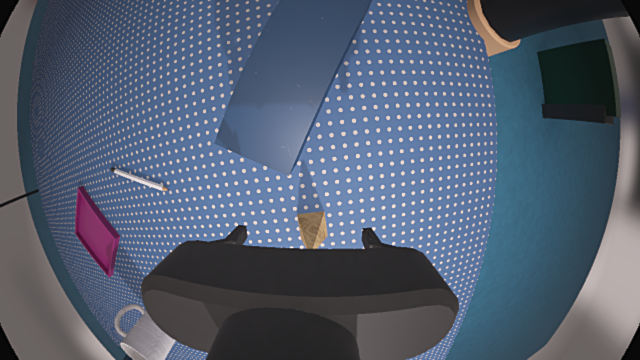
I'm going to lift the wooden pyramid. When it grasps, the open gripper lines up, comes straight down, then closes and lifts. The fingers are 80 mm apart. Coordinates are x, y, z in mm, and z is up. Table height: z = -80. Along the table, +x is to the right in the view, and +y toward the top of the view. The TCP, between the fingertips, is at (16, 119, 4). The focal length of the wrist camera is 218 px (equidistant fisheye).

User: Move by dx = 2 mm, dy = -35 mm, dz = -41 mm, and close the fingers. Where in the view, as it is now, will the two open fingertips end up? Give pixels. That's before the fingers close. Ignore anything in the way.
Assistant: (267, 244) and (353, 246)

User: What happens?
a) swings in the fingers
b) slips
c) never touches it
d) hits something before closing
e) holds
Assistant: e

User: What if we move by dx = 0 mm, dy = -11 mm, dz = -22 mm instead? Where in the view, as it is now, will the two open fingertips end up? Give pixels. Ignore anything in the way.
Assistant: (257, 231) and (355, 233)

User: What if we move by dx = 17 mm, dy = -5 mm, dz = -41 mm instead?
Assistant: (280, 216) and (371, 217)
